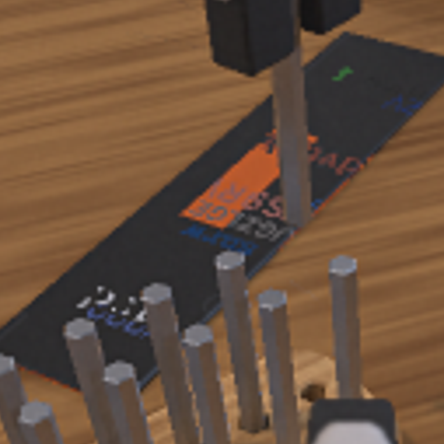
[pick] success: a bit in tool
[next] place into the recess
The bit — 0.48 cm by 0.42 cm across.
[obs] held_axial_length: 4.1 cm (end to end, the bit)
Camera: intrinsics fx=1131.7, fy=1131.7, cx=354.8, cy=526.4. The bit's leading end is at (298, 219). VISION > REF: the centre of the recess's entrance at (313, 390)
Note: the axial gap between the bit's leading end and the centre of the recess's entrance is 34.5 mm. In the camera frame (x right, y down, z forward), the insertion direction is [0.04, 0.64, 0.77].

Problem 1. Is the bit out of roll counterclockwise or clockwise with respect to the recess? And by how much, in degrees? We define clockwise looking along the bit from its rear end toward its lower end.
Unclear from this view: somewhere between 6 deg counterclockwise and 51 deg counterclockwise. A closer look or another angle would help.
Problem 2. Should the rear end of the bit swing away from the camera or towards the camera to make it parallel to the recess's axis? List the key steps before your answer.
If it were straight, the bit would be seen about 55° from end-on
It's seen about 52° from end-on
Its rear end leans 55 - 52 = 3° towards the camera, so its lower end points away from the camera
=> away
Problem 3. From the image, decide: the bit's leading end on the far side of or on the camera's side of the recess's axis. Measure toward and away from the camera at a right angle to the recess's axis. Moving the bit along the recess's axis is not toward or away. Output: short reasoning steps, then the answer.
Lower end at (298, 219), recess at (313, 390)
Gap along the axis ≈ 34.5 mm
Pushed straight in, it lands at (312, 378)
Its miss has a component of 12.6 px away from the camera
Scale that way ≈ 3.72 px/mm
Offset = 12.6 / 3.72 = 3.4 mm
=> far side
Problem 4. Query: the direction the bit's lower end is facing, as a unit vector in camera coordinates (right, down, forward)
[0.02, 0.60, 0.80]
